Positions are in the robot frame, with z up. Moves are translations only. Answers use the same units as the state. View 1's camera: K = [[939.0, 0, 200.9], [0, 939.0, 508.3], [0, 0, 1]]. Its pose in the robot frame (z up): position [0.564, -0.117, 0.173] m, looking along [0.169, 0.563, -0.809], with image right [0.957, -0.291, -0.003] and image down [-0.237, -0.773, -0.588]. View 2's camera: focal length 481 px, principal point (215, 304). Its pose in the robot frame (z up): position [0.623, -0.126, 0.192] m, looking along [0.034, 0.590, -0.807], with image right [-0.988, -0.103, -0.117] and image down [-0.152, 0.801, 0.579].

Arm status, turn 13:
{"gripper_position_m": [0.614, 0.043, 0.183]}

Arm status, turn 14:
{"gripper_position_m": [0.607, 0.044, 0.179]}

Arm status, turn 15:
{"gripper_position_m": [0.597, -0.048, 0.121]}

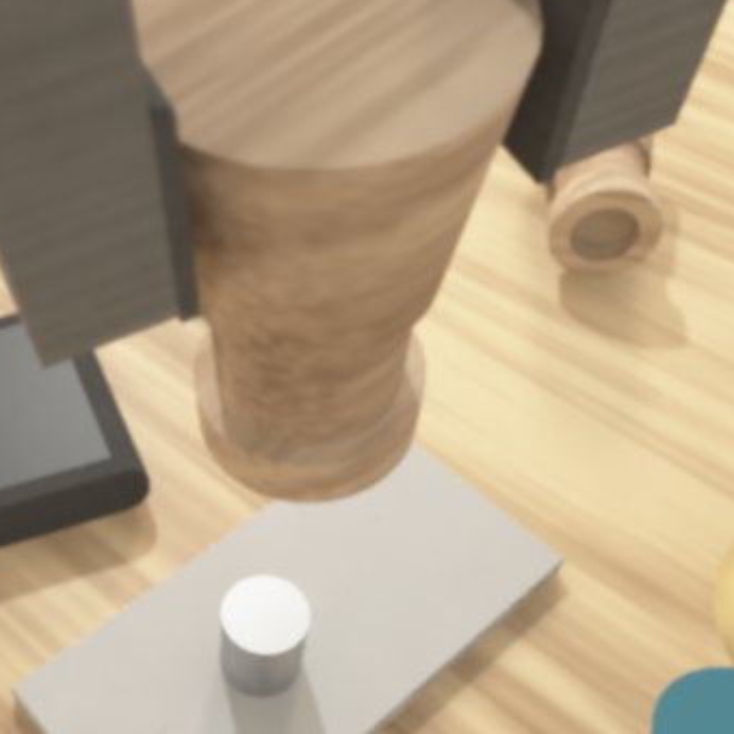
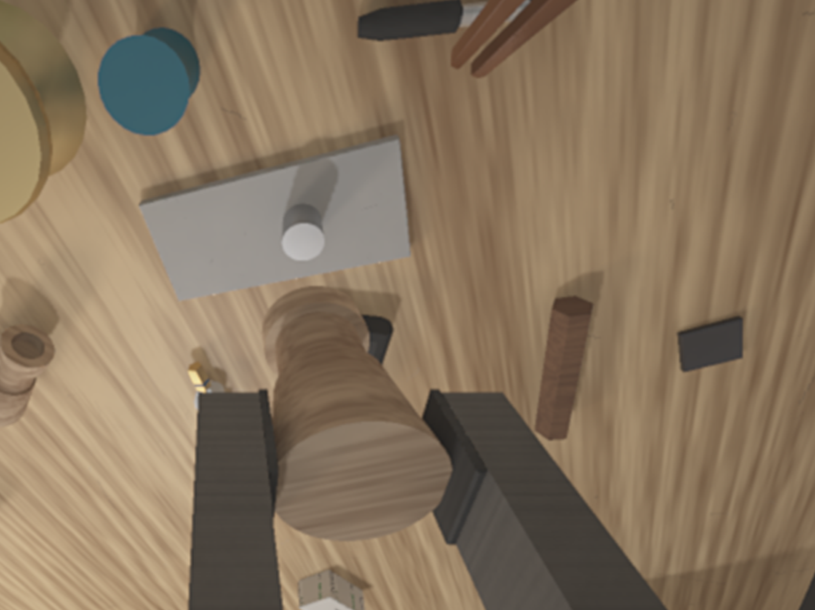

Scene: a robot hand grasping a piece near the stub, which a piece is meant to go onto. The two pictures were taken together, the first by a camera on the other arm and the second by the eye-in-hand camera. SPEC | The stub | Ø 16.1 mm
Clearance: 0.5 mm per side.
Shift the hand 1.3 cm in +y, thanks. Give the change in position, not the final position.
[0.000, 0.013, 0.000]
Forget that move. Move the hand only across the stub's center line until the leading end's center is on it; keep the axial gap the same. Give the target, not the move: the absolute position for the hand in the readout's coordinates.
[0.596, -0.043, 0.121]
